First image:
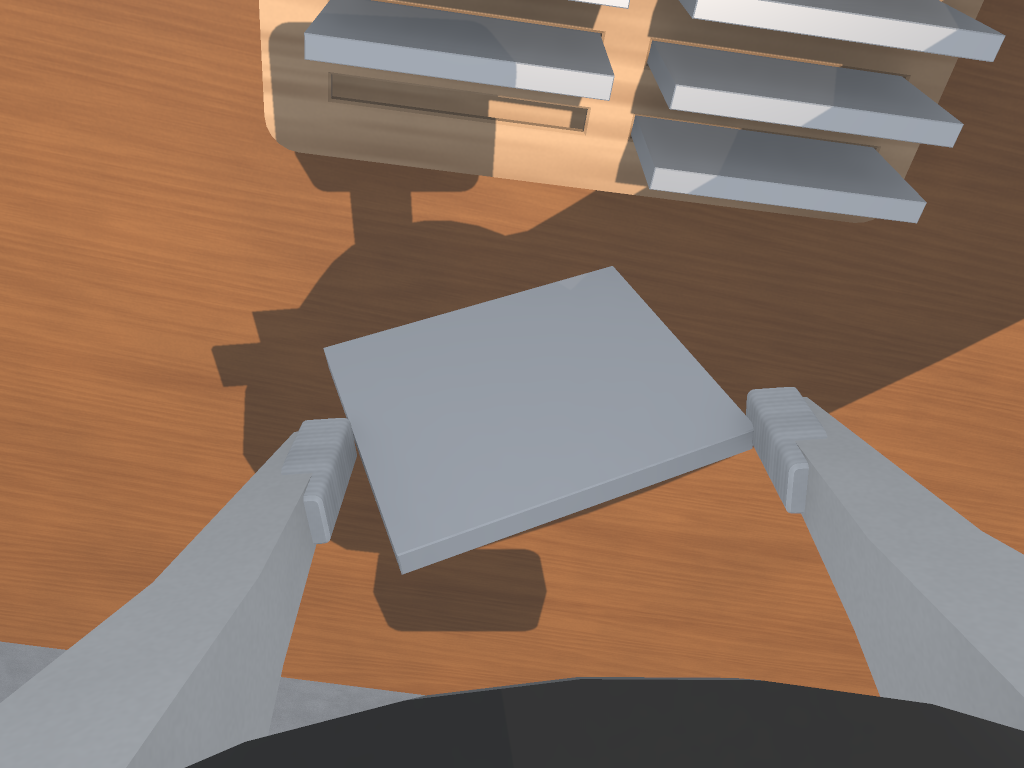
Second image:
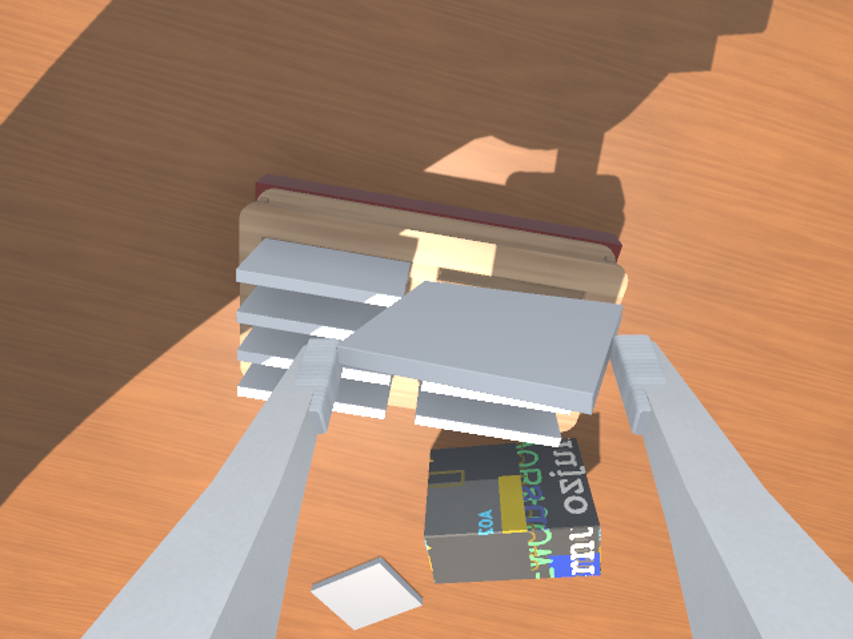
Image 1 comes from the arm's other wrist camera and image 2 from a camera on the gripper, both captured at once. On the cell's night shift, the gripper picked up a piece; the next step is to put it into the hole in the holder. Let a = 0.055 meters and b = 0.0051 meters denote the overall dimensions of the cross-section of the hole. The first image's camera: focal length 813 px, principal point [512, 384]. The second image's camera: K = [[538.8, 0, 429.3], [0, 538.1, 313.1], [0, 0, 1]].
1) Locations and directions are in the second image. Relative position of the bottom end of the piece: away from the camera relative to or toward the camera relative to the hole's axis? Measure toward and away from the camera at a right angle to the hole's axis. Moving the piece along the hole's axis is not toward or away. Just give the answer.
Toward

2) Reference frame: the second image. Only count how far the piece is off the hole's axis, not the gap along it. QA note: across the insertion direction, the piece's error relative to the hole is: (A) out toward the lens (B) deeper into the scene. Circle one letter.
A

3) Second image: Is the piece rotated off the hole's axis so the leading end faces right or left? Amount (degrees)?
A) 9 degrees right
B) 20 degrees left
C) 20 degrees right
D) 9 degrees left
C

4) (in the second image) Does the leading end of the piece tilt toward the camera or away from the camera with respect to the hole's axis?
Away

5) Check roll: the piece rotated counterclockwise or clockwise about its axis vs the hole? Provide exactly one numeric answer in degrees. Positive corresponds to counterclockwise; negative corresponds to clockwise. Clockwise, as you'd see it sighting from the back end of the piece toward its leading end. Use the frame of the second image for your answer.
12

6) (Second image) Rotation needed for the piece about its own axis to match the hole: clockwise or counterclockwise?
Clockwise
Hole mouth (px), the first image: [459, 104]
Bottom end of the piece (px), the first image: [475, 314]
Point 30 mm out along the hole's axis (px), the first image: [452, 157]
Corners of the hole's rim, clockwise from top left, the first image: [330, 74], [588, 109], [583, 132], [330, 99]
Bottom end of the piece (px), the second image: [516, 299]
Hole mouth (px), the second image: [510, 286]
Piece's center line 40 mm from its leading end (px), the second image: [463, 363]
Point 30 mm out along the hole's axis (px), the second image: [518, 326]
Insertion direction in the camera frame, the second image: [0.05, -0.47, 0.88]
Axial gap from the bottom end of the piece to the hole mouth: 52 mm
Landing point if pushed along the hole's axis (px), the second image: [503, 233]
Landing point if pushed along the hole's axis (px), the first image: [482, 194]
